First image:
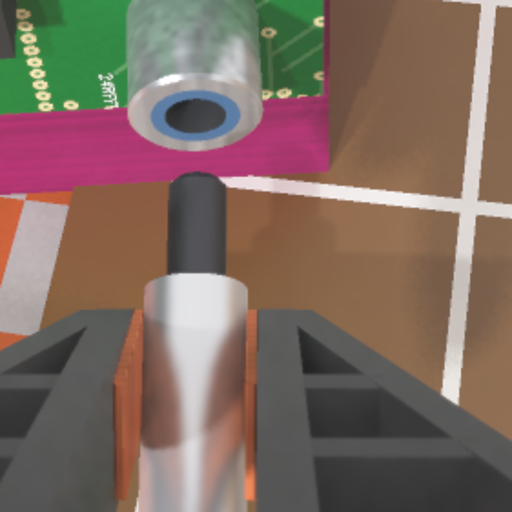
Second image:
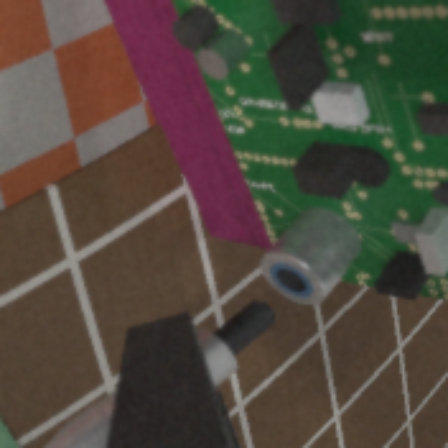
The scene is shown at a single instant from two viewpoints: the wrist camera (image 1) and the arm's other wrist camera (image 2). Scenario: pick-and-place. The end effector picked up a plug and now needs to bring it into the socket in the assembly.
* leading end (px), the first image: [197, 179]
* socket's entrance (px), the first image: [195, 116]
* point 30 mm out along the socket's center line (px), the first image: [205, 402]
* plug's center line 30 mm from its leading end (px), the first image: [192, 496]
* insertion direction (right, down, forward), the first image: [-0.05, -0.86, 0.51]
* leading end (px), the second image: [266, 309]
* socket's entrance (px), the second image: [291, 280]
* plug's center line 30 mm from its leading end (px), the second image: [121, 421]
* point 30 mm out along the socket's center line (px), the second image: [176, 407]
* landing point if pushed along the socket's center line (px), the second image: [291, 280]
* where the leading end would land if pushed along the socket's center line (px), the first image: [195, 116]
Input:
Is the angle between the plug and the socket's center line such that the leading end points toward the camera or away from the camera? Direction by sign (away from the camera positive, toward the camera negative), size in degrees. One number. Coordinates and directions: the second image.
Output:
-3
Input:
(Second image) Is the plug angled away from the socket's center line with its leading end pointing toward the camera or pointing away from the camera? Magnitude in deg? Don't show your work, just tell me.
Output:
toward, 3°
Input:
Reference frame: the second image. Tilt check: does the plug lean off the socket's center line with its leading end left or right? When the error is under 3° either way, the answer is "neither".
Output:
right
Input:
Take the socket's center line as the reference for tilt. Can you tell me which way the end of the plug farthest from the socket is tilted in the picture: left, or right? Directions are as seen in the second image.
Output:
Left
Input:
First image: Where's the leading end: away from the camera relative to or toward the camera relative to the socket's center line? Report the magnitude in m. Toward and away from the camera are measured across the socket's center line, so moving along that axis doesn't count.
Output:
away, 0.0001 m
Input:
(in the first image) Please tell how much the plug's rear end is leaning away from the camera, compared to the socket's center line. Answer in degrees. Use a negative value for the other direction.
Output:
9
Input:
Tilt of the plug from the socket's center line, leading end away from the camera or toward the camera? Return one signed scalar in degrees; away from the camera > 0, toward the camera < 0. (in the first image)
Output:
-9
